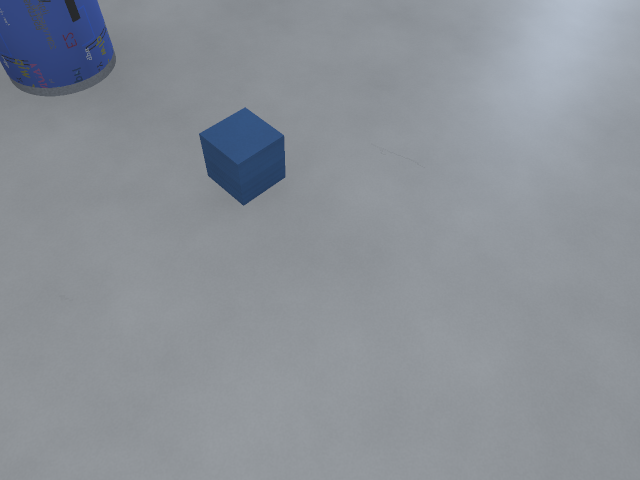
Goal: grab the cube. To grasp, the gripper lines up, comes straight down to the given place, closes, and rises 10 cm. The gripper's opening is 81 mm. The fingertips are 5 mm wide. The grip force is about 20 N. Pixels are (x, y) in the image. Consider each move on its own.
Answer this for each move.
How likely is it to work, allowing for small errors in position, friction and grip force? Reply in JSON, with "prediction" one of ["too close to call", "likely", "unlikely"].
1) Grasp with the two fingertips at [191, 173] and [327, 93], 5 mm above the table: {"prediction": "unlikely"}
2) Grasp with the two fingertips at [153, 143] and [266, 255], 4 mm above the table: {"prediction": "unlikely"}
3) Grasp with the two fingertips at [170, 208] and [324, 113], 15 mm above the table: {"prediction": "likely"}
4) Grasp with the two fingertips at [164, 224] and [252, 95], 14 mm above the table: {"prediction": "unlikely"}
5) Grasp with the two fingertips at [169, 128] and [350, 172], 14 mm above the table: {"prediction": "likely"}
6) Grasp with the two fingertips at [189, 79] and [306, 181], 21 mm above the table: {"prediction": "too close to call"}
